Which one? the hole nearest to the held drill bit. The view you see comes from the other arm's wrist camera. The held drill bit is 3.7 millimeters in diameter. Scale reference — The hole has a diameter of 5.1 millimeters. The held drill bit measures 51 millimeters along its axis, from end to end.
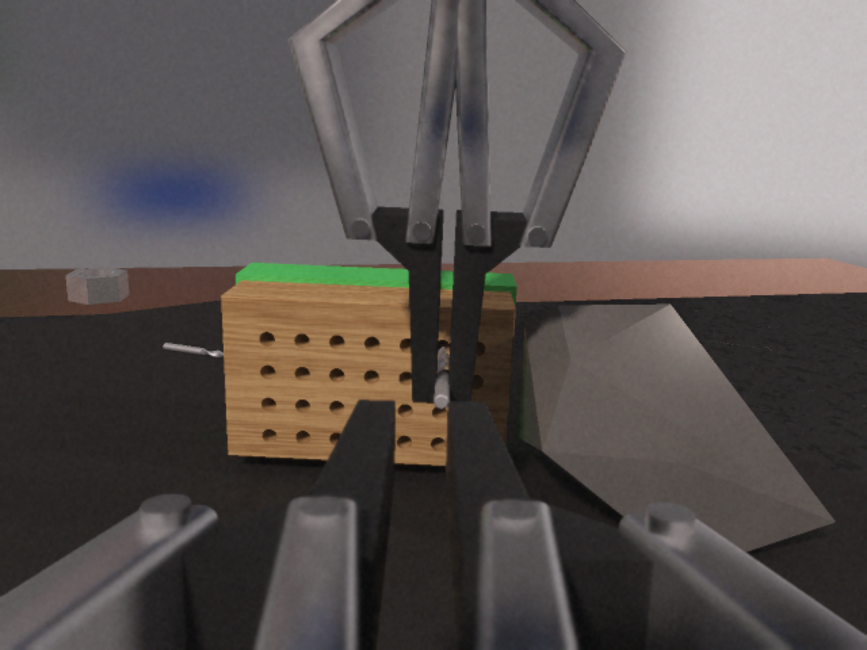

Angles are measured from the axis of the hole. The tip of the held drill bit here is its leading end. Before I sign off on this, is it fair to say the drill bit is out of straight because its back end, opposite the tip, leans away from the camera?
No
